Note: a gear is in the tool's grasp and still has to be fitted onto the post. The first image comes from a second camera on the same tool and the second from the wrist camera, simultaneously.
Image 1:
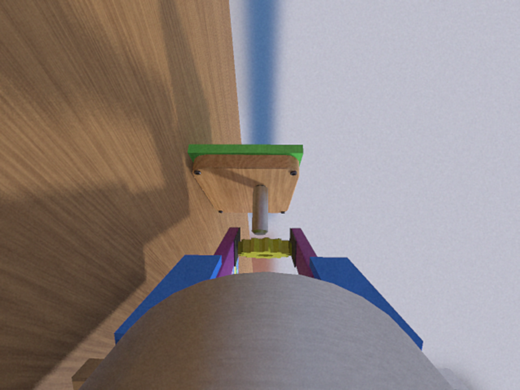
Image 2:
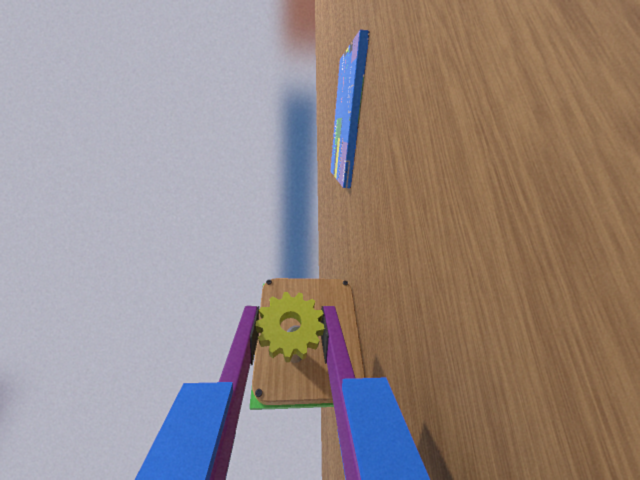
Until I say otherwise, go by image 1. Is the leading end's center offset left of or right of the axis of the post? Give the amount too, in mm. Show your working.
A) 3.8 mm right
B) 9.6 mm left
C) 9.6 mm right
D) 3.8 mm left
Leading end at (264, 242), post at (259, 234)
Gap along the axis ≈ 6.5 mm
Pushed straight on, it lands at (264, 234)
Its miss has a component of 5.0 px right
Scale that way ≈ 1.3 px/mm
Offset = 5.0 / 1.3 = 3.8 mm
=> A

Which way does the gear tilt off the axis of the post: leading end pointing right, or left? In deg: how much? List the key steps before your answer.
Leading end at (264, 242)
10 mm back along its center line: (264, 256)
If it were straight, that would be at (264, 256)
The difference has a component of 0.0 px left
At about 1.34 px/mm, that's 0.0 / 1.34 = 0.0 mm
Its tail end leans asin(0.0 / 10) = 0° that way
=> 0 deg

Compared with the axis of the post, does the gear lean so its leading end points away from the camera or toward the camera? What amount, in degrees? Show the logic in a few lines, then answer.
If it were straight, the gear would be seen about 80° from end-on
It's seen about 80° from end-on
Its tail end leans 80 - 80 = 0°
=> 0 deg
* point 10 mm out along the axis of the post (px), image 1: (259, 247)
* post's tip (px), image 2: (296, 333)
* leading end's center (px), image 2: (290, 328)
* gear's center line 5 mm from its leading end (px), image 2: (290, 324)
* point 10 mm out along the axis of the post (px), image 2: (296, 326)
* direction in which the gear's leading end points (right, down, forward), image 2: [-0.10, 0.65, 0.76]
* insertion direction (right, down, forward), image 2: [-0.10, 0.65, 0.76]
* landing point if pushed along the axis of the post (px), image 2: (290, 332)
